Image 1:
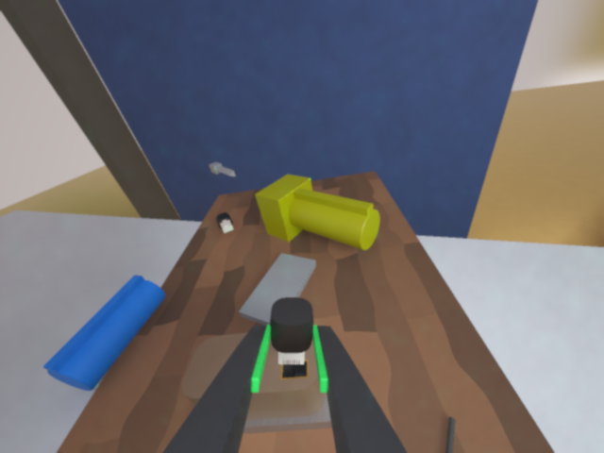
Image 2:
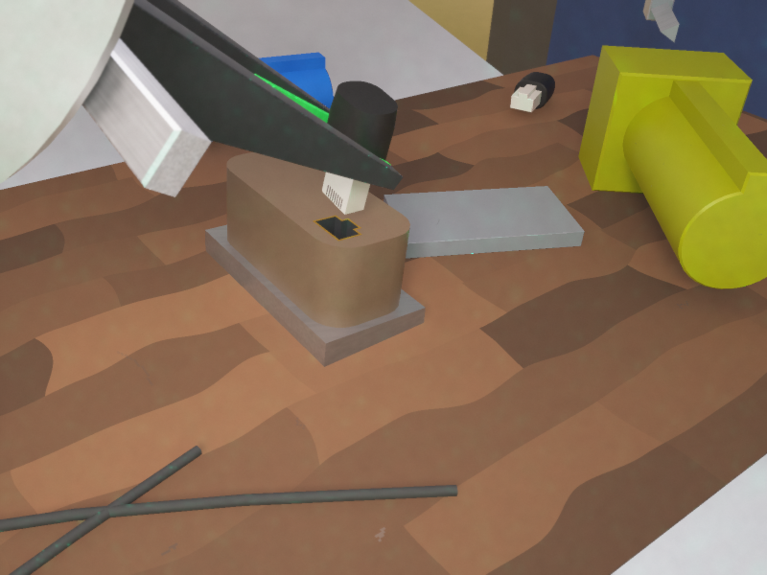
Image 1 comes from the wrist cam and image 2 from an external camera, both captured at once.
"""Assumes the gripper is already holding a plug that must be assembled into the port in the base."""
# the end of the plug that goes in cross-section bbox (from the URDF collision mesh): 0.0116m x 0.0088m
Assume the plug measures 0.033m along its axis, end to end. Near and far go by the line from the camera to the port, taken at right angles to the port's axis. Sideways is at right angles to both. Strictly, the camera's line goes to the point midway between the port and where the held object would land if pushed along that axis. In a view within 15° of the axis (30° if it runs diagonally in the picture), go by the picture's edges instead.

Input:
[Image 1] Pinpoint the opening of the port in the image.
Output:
[294, 369]

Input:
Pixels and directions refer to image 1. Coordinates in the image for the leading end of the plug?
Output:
[291, 357]

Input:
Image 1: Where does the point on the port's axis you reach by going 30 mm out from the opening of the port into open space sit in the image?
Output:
[281, 331]

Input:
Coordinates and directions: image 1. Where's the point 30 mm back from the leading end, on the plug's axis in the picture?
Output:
[291, 315]

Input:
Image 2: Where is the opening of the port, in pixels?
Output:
[337, 227]

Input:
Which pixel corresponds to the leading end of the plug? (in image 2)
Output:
[342, 200]

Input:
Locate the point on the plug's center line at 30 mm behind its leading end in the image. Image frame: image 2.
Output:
[364, 107]

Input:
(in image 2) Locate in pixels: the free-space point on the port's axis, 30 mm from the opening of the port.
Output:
[345, 129]

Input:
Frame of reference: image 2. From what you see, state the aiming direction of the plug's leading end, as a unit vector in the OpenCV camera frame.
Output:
[-0.23, 0.73, 0.64]

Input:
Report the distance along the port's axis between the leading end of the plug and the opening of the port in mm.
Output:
8.4 mm

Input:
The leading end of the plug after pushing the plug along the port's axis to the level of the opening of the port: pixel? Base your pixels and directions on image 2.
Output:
[340, 227]

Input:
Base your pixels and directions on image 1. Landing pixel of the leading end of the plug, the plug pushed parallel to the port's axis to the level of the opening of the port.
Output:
[294, 367]

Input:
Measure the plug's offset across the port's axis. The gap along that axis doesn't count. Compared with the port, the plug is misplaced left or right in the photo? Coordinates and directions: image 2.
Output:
Right

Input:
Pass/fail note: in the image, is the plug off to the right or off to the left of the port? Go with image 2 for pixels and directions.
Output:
Off to the right

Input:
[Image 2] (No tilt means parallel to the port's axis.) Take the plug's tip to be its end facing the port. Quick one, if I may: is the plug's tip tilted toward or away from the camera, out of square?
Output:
Away

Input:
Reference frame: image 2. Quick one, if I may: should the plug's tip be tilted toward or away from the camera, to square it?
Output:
Toward

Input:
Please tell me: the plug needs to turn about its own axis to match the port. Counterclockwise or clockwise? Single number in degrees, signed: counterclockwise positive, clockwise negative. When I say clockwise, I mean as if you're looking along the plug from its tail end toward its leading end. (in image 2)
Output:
-1

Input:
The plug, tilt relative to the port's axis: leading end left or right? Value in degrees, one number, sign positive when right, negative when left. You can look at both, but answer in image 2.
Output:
-7

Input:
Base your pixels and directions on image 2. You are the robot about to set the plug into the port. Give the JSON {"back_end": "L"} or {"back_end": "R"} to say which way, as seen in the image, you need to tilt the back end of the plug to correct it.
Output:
{"back_end": "L"}
